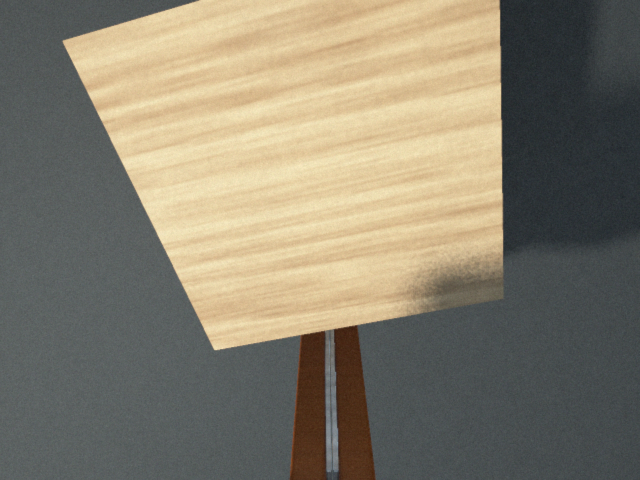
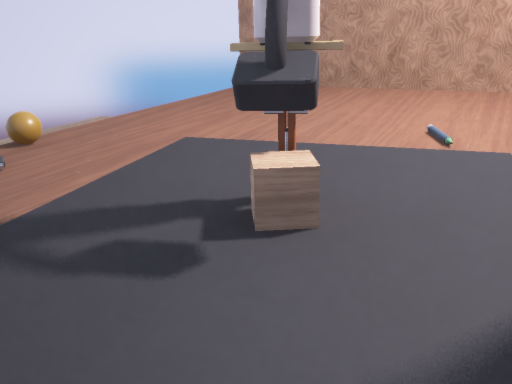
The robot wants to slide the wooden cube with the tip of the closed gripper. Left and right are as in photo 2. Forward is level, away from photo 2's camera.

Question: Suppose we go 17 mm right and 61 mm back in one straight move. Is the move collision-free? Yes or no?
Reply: No
